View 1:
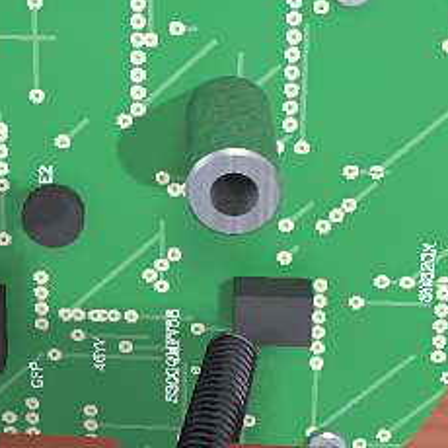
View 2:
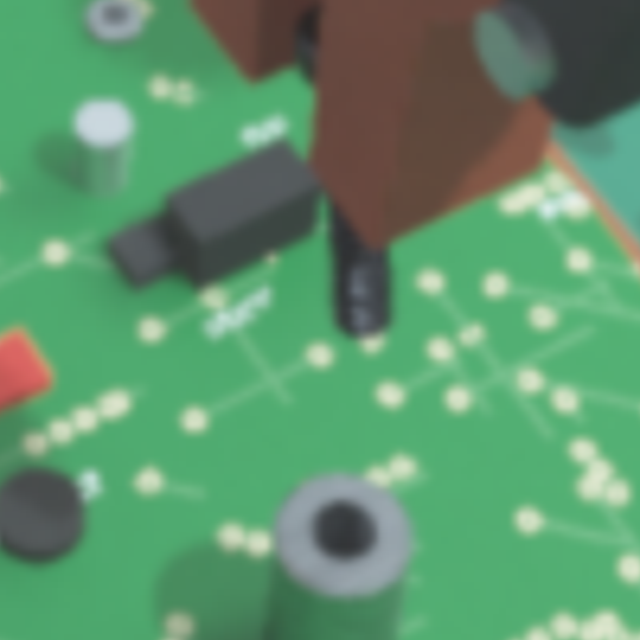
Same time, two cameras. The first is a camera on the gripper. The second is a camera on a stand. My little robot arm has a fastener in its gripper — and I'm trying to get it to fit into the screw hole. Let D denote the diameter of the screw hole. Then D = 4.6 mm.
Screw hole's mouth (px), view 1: [234, 194]
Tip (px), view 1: [232, 353]
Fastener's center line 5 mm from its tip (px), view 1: [220, 398]
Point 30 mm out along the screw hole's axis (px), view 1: [248, 429]
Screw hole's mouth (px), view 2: [343, 530]
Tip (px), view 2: [363, 319]
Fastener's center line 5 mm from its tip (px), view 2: [360, 260]
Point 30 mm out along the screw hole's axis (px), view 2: [376, 258]
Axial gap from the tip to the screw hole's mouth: 22.5 mm
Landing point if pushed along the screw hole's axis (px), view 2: [339, 518]
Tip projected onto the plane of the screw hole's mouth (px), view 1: [224, 192]
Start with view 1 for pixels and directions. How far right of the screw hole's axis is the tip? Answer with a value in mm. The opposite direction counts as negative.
-0.8
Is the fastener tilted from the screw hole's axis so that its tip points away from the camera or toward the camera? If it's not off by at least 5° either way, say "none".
none
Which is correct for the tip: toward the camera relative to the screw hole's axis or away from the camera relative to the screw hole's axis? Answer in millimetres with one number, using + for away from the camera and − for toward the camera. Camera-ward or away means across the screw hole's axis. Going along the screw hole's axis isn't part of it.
-0.3
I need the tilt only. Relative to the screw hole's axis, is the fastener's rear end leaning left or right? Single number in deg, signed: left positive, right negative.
11.8
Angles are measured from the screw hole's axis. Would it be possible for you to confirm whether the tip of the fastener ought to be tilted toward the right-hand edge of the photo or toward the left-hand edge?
It ought to be tilted toward the left-hand edge.
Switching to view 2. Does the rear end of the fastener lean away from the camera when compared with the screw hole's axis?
Yes
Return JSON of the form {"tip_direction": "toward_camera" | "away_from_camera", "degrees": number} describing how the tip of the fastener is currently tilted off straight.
{"tip_direction": "toward_camera", "degrees": 9.5}
